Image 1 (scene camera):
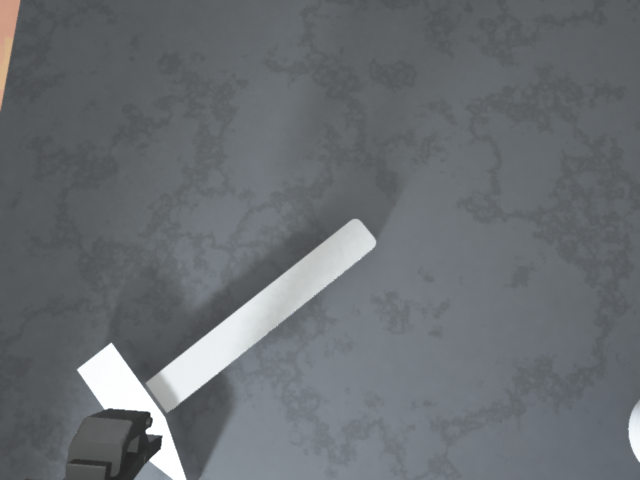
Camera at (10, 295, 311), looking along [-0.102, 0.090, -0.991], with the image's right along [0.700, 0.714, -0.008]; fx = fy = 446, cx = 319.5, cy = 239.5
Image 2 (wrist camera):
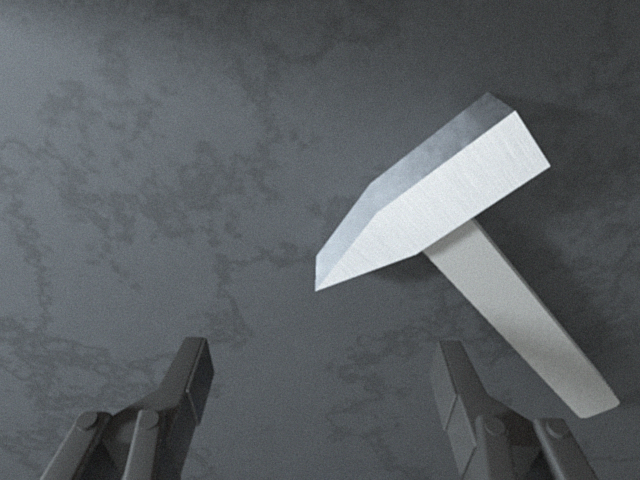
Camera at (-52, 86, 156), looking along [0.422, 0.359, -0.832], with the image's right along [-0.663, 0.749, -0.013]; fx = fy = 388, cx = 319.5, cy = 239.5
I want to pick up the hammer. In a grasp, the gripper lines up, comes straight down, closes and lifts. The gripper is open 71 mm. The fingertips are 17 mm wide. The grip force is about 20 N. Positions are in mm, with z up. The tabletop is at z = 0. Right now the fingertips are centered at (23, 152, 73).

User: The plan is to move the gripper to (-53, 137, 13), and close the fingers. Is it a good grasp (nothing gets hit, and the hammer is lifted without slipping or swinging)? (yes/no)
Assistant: no

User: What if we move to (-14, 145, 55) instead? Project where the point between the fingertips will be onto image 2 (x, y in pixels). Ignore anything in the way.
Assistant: (383, 243)

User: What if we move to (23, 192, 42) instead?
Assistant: (393, 341)

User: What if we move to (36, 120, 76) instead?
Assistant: (212, 338)

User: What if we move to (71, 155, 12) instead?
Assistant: (264, 308)

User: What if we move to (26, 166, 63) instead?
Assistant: (346, 354)

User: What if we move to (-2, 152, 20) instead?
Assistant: (364, 221)
